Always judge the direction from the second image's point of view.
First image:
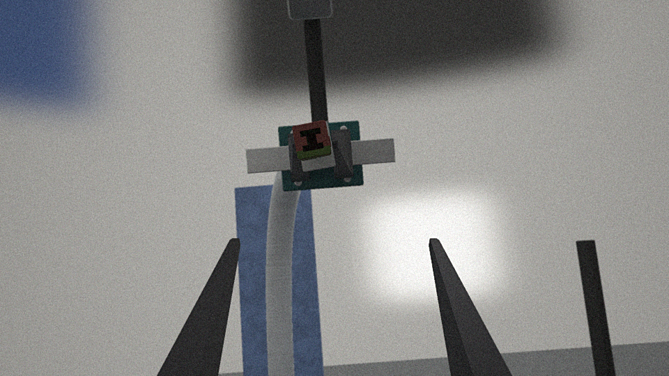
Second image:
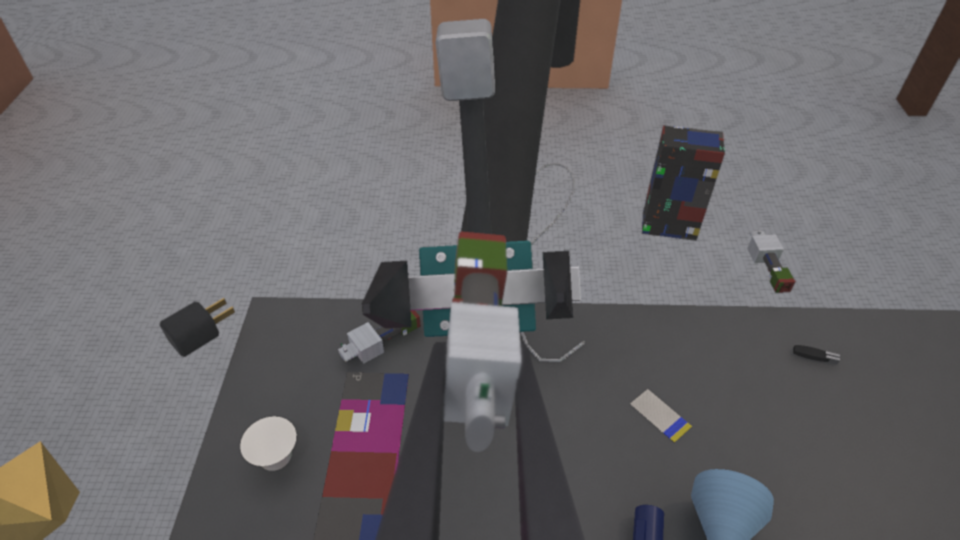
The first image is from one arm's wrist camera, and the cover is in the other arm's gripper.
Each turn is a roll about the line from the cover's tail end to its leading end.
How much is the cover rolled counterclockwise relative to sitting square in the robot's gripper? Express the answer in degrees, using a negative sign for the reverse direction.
-6
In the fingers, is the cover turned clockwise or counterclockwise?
Clockwise
